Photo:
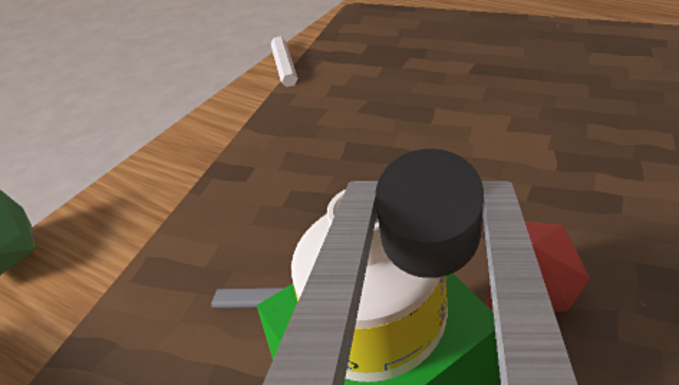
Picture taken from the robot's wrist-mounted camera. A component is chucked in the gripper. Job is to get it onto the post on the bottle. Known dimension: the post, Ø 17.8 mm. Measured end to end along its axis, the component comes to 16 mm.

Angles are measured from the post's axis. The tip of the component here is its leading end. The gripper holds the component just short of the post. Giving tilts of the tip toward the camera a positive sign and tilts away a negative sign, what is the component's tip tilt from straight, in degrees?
-13.7°
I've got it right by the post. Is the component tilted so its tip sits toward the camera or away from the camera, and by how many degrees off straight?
Tip away from the camera, 13.7°
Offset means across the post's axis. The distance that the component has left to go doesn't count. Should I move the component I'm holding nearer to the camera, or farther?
I should move it farther.
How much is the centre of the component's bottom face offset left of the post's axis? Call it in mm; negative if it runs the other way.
-16.4
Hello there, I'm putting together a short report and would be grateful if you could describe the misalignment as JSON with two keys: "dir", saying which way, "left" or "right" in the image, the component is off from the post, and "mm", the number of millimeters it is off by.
{"dir": "right", "mm": 16.4}
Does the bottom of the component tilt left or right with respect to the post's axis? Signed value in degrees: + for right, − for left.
-0.3
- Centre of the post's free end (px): (361, 207)
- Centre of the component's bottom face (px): (430, 230)
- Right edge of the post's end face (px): (395, 202)
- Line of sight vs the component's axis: 29.9°
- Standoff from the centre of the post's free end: 5.2 mm
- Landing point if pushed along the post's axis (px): (431, 246)
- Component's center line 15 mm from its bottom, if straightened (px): (427, 182)
